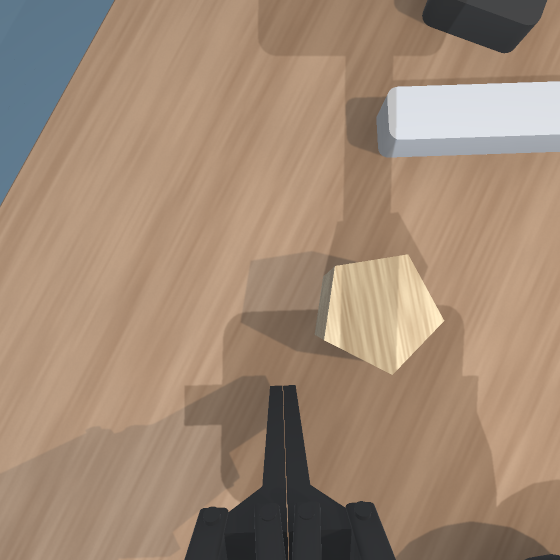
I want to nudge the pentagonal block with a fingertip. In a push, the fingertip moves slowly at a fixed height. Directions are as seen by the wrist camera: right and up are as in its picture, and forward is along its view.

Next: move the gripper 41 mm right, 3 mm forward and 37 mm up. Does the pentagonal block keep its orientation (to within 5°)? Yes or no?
No
